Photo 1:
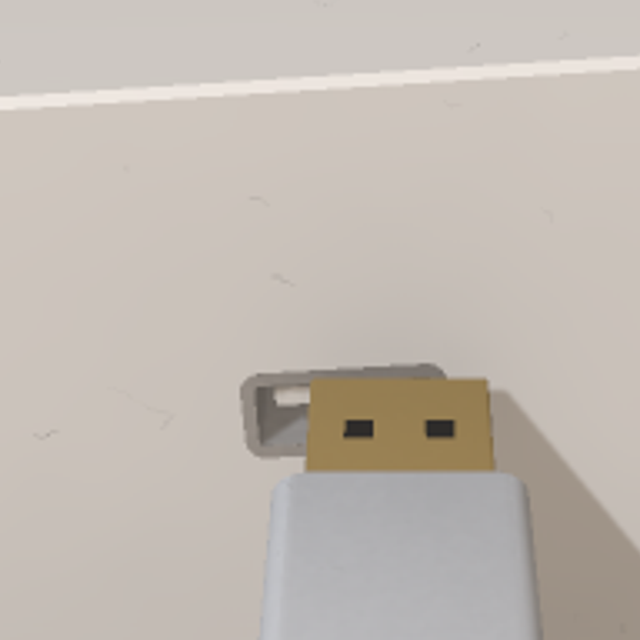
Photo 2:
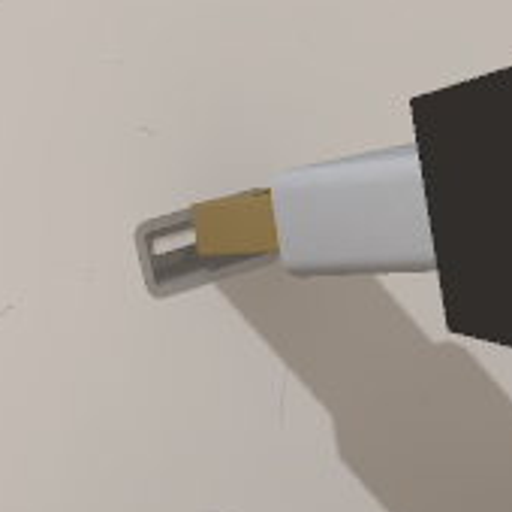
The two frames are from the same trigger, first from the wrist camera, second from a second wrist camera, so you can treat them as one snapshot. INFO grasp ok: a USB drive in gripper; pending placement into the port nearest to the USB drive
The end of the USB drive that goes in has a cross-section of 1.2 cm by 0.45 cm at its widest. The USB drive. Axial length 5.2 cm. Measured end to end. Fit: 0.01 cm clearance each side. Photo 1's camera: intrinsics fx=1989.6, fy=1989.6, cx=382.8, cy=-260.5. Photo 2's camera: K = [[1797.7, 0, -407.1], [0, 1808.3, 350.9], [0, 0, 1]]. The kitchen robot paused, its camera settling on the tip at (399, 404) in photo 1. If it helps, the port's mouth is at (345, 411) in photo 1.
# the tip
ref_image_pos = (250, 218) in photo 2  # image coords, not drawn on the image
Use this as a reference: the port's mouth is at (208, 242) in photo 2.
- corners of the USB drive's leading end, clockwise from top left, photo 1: (310, 376), (488, 375), (487, 432), (311, 433)
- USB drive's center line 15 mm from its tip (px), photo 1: (400, 557)
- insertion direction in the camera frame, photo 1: [0.00, -0.28, 0.96]
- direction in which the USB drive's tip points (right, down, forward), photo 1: [0.00, -0.30, 0.95]
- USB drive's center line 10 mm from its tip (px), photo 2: (334, 210)
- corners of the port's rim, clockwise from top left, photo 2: (143, 233), (259, 198), (272, 252), (156, 288)
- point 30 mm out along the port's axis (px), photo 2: (486, 214)
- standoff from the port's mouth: 1.2 mm
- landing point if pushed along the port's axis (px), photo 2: (241, 219)
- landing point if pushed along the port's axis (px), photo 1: (399, 393)
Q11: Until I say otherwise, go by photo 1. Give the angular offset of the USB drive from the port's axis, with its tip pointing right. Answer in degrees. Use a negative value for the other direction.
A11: 0
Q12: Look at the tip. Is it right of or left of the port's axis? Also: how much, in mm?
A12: 3.7 mm right
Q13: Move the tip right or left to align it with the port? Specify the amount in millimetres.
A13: 3.7 mm left
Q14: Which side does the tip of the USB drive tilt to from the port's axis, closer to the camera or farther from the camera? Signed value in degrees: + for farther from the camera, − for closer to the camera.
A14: -1
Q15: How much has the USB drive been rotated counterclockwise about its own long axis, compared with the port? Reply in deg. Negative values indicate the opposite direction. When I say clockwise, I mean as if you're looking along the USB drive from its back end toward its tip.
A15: -4
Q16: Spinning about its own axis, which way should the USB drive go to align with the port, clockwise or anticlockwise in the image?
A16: It should go anticlockwise.
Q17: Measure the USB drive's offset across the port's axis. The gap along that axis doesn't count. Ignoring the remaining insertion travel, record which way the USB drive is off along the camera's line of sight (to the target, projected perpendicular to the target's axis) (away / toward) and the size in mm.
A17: Toward, 1.4 mm
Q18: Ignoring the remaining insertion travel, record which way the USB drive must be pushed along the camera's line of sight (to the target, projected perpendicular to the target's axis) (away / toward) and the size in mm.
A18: Away, 1.4 mm
